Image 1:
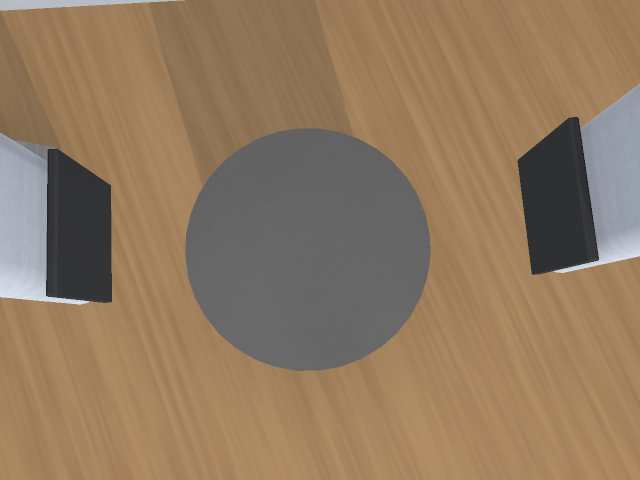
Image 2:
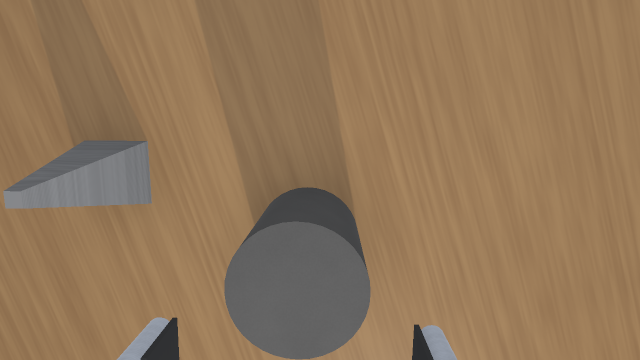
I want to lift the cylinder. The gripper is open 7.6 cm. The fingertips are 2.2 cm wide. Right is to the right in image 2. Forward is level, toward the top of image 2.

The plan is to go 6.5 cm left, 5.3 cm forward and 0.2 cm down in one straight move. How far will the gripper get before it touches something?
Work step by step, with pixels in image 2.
Path of the gripper's tip: [294, 351] to [85, 187]
Height above the table: 11.4 cm to 11.2 cm
Nothing is in the way.
Answer: All the way
